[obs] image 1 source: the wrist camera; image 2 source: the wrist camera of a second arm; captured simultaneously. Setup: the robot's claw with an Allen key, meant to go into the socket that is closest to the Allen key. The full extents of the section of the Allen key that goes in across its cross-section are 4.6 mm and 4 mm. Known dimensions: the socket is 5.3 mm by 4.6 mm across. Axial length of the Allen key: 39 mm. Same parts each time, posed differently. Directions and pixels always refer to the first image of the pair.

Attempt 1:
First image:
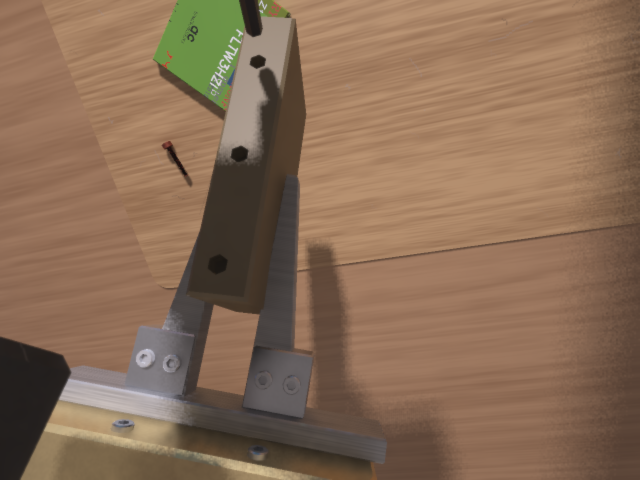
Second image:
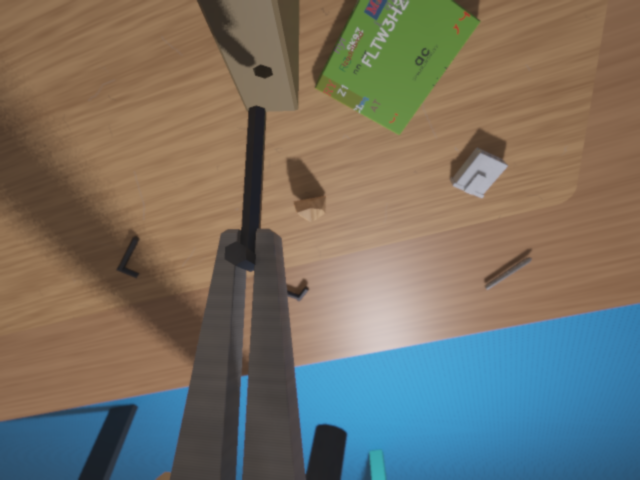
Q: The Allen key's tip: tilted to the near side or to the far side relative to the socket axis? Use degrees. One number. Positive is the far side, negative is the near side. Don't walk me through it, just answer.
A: -1

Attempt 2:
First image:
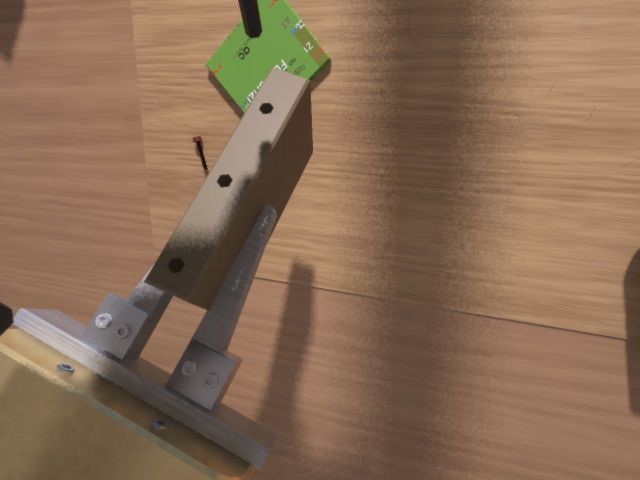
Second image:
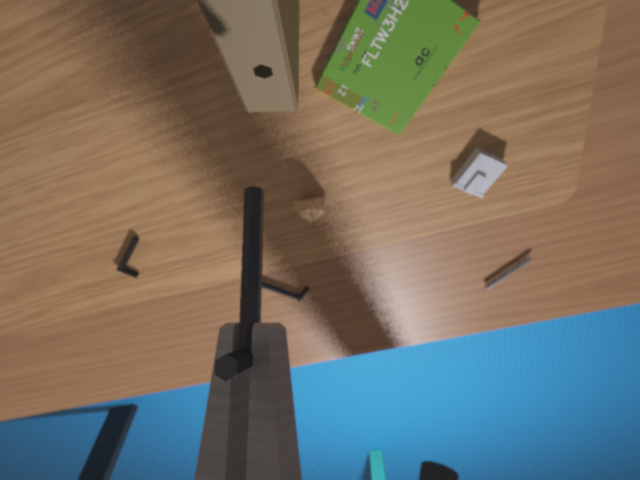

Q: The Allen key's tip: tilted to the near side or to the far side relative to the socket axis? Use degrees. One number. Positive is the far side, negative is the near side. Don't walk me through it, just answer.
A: -1

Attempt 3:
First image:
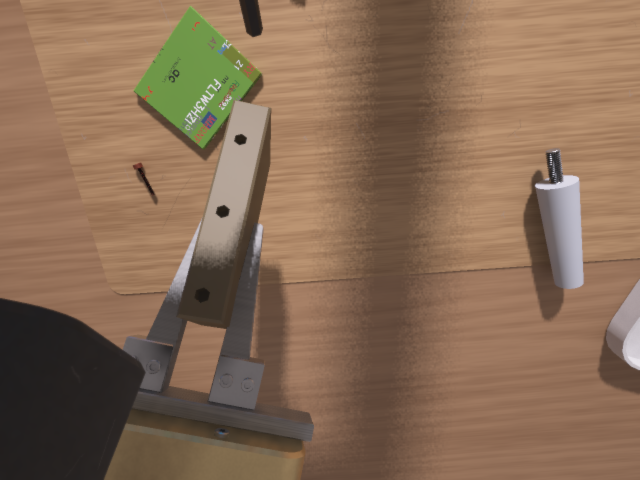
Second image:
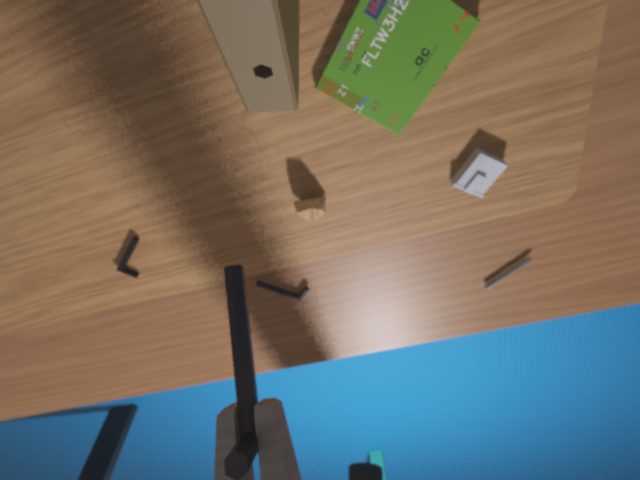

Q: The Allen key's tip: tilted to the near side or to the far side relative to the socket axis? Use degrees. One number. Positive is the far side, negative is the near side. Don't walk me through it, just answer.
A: -2
